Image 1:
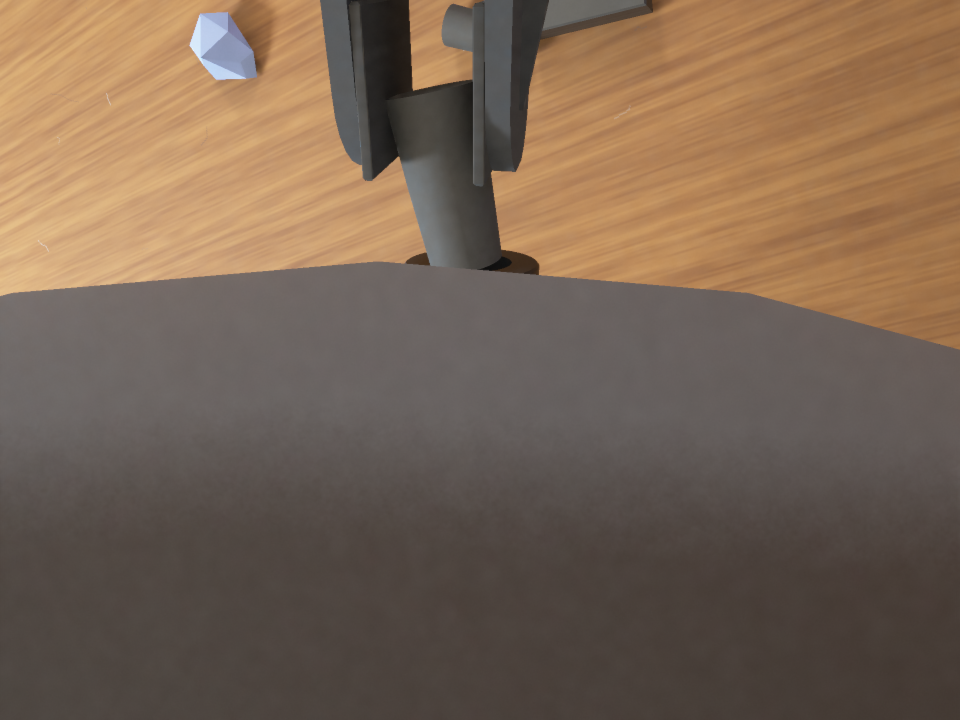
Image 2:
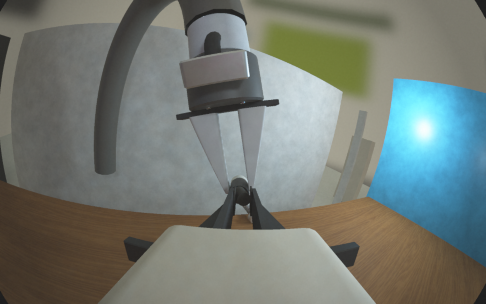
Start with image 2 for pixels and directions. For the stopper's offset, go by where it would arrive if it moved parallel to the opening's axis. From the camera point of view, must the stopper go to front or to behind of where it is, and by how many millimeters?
To behind, 5.0 mm
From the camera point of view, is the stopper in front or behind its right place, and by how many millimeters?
In front, 5.0 mm
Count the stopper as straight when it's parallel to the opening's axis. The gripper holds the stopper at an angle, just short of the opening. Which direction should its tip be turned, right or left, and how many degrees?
Right, 10.4 degrees
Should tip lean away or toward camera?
toward
